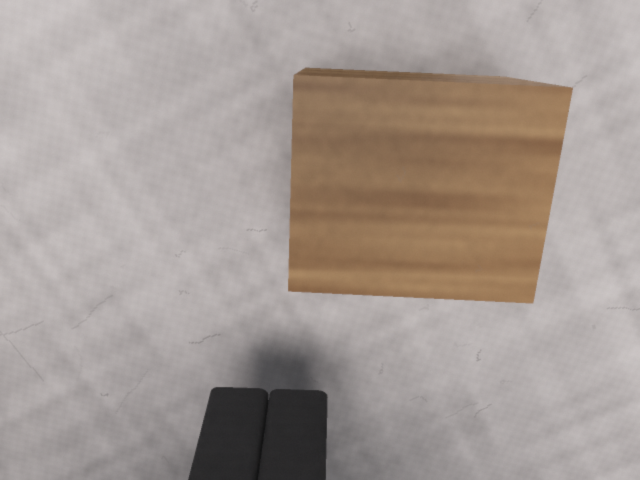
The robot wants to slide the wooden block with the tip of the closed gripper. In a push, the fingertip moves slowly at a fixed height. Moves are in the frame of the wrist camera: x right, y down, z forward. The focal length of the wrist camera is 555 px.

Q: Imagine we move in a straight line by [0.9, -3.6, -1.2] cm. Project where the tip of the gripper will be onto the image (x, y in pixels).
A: [318, 223]

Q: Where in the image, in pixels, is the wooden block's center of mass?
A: [407, 173]

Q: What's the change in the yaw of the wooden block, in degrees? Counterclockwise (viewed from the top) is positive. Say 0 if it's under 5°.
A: -16

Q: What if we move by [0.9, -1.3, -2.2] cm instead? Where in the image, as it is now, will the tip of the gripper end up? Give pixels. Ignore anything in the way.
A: [321, 378]

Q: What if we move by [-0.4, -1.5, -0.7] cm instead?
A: [243, 340]
